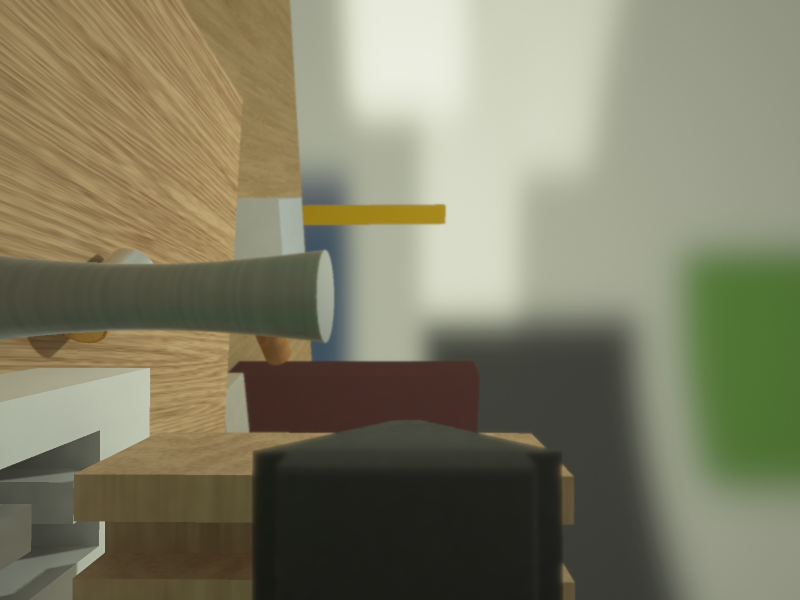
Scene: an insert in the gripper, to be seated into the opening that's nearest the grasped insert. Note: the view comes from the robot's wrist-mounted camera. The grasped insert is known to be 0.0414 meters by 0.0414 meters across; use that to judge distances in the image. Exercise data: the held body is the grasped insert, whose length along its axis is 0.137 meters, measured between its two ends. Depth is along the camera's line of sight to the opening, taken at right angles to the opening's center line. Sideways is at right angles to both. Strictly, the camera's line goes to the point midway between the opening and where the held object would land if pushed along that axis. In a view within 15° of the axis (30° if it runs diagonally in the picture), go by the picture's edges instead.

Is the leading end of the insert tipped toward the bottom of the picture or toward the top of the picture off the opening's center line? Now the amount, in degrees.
0°
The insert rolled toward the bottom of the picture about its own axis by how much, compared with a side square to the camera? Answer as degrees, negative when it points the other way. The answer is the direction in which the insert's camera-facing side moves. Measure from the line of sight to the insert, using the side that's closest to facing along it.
+25
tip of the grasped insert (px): (121, 514)
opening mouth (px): (53, 514)
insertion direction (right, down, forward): [-1.00, 0.00, 0.02]
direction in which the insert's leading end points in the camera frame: [-1.00, 0.00, 0.02]
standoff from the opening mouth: 22 mm
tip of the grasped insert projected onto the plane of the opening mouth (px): (53, 514)
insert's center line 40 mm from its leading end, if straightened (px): (244, 515)
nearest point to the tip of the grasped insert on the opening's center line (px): (121, 514)
